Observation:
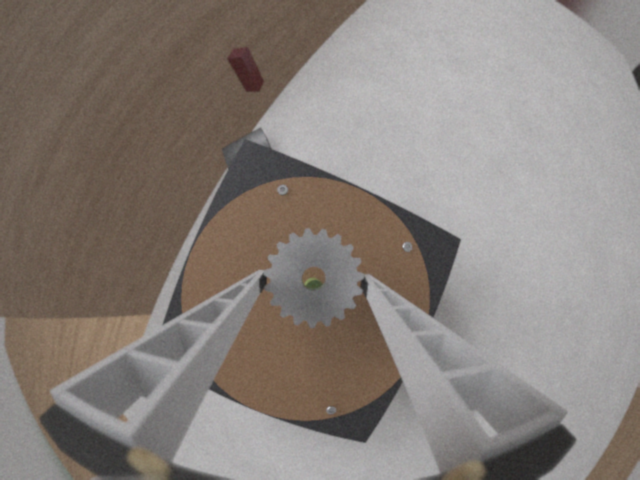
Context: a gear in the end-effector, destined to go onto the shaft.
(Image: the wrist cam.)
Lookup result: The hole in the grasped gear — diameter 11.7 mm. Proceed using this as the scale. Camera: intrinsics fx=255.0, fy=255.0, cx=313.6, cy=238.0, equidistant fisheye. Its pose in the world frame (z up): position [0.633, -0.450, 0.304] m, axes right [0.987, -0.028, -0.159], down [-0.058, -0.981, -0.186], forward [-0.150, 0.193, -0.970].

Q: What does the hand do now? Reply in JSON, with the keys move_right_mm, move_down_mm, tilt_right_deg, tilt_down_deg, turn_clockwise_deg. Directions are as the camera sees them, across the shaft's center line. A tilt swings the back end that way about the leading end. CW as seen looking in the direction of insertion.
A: {"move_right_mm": 1.0, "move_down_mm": 7.3, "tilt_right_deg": 3, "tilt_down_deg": -1, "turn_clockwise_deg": 0}
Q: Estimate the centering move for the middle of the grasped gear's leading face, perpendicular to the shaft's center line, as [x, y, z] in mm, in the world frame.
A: [0.7, -7.2, -0.9]
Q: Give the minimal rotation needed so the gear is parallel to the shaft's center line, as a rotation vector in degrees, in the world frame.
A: [0, 3, 0]
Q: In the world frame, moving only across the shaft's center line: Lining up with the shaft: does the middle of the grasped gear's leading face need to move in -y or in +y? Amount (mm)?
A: -y, 7.2 mm
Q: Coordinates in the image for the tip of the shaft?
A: (314, 289)
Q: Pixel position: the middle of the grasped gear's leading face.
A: (313, 277)
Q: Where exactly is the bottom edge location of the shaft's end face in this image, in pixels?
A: (314, 299)
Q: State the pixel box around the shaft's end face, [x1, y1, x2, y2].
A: [304, 279, 324, 299]
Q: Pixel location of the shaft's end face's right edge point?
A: (324, 289)
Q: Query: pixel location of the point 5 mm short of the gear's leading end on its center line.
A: (313, 278)
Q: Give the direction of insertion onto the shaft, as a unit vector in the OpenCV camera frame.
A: [-0.06, 0.09, 0.99]
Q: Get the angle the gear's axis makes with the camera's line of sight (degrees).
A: 4°
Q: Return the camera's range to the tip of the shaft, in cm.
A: 14.0 cm
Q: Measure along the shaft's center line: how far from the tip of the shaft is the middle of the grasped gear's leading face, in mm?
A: Unclear when looking along the axis: roughly 1 to 16 mm. A look from the side would settle it.
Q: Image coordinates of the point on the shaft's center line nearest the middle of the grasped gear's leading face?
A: (315, 291)
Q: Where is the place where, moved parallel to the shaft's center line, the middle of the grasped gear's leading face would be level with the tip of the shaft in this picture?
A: (313, 276)
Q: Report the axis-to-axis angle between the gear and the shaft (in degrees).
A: 3°
